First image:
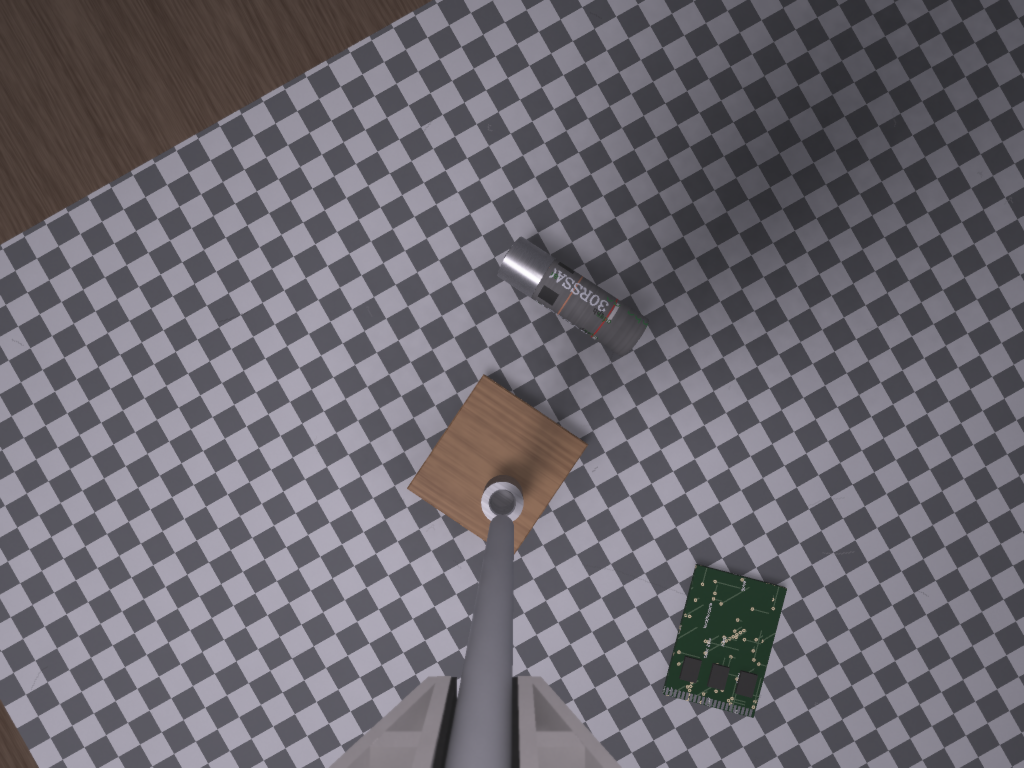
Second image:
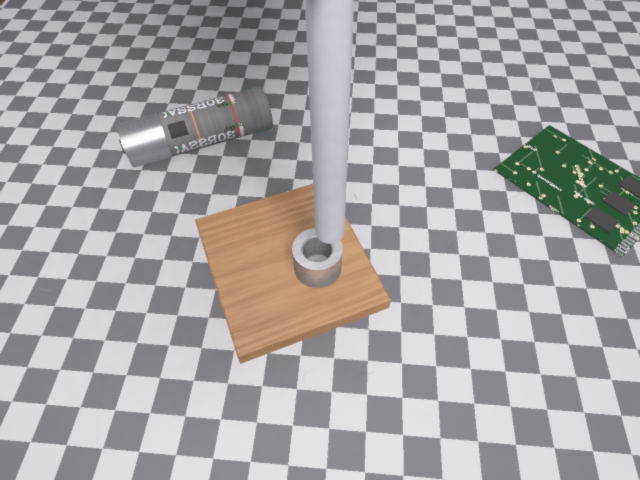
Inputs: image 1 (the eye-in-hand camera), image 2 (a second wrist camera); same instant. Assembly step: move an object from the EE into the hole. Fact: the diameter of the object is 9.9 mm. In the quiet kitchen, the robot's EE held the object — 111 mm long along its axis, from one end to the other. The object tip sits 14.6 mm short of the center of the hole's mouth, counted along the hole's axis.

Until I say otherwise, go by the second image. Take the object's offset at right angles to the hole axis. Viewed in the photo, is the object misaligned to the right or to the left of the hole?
Right
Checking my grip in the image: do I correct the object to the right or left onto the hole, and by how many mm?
Left, 4 mm
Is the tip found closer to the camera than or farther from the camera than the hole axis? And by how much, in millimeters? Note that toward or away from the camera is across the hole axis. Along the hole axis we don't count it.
closer, 3 mm
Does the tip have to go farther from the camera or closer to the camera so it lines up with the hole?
farther
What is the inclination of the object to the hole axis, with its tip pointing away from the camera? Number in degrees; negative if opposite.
0
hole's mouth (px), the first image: (502, 502)
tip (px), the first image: (501, 527)
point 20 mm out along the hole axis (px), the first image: (501, 518)
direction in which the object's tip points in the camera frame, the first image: [0.01, 0.01, 1.00]
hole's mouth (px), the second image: (317, 248)
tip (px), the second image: (329, 231)
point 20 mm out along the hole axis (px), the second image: (316, 215)
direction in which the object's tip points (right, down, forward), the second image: [0.02, 0.57, 0.82]
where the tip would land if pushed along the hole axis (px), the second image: (329, 254)
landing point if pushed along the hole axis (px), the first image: (502, 515)
